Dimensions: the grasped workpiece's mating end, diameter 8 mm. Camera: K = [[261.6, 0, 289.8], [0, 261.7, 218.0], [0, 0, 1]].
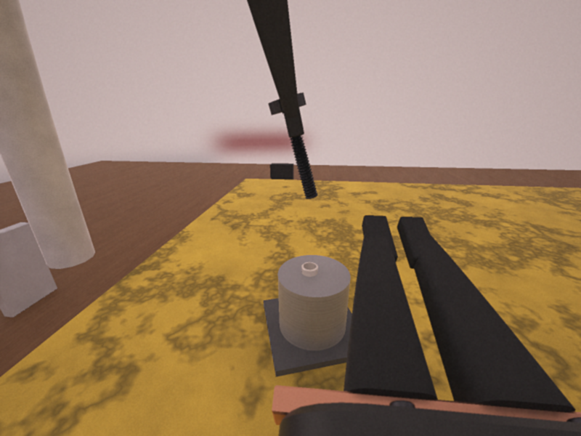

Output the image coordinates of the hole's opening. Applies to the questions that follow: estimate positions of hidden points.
[309, 266]
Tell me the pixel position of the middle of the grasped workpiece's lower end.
[311, 196]
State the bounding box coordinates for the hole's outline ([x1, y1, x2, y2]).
[303, 262, 316, 269]
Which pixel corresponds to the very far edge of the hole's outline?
[309, 262]
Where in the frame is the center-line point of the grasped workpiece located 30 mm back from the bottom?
[298, 146]
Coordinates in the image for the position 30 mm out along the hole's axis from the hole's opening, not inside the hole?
[310, 226]
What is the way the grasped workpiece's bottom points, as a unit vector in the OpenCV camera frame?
[0.27, 0.90, 0.35]
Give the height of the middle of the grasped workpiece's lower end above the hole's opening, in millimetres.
51.9 mm
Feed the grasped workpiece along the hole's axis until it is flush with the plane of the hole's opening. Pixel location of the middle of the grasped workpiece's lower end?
[309, 271]
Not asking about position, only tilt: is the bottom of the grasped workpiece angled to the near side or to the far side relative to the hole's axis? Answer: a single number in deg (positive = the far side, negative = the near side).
0
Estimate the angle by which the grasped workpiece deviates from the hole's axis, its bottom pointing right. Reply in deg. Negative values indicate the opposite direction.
15
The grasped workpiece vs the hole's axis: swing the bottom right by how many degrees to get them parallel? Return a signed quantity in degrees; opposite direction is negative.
-15
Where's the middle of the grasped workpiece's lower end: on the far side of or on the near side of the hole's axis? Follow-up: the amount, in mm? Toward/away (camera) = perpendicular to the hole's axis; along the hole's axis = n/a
near side, 5.9 mm
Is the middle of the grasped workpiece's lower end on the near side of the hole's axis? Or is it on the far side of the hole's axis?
near side
